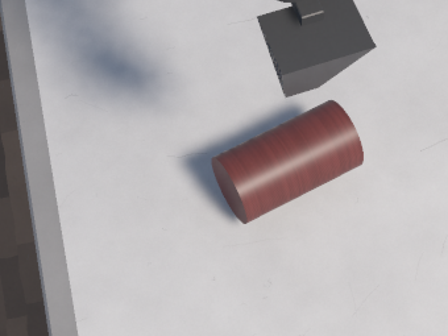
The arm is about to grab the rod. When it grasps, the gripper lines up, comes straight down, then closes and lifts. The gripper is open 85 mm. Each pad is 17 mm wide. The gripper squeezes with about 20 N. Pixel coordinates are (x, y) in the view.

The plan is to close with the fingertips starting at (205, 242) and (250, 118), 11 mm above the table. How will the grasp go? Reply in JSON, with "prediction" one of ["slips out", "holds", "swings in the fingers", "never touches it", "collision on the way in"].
{"prediction": "slips out"}
